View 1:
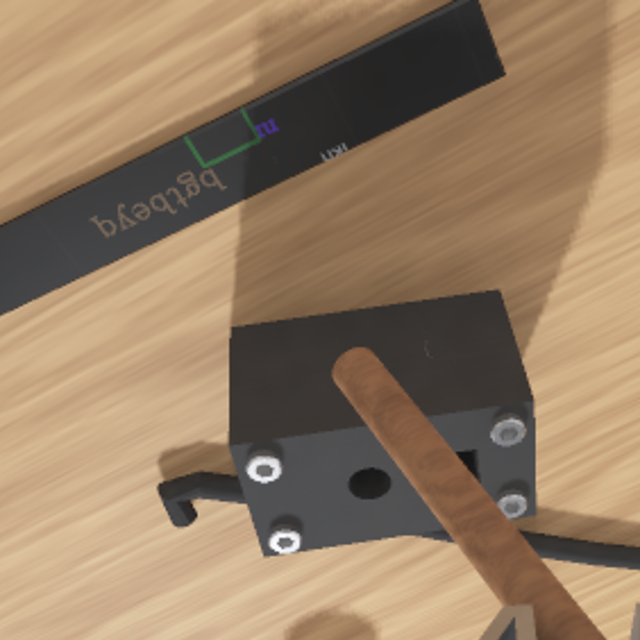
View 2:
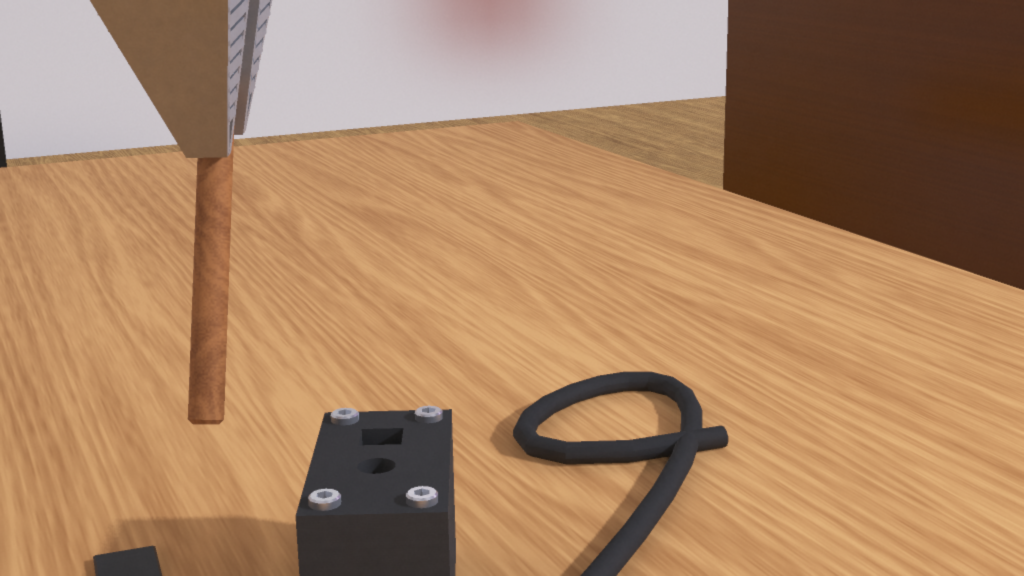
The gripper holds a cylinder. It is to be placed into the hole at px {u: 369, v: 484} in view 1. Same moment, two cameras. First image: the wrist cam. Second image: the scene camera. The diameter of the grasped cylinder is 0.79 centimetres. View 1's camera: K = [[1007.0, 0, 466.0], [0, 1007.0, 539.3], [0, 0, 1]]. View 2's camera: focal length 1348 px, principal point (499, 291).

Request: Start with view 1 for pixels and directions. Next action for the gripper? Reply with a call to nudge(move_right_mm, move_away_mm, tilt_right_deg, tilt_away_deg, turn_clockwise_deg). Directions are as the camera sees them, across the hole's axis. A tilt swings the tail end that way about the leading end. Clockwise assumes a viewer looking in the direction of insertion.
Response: nudge(0.6, 37.2, -21, -2, 0)
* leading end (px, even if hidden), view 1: (351, 364)
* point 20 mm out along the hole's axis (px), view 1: (379, 558)
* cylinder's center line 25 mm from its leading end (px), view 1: (423, 456)
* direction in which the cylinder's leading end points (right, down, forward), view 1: [-0.50, -0.65, 0.58]
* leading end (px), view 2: (205, 424)
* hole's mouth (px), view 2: (376, 465)
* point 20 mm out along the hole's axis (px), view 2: (372, 381)
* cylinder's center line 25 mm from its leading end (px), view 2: (209, 311)
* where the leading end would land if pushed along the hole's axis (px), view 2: (209, 468)
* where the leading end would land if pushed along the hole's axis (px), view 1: (347, 327)
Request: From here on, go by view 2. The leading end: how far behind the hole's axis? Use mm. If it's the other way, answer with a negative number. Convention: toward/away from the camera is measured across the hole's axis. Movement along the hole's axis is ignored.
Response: +6.7
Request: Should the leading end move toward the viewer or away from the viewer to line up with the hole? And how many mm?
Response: 6.7 mm toward
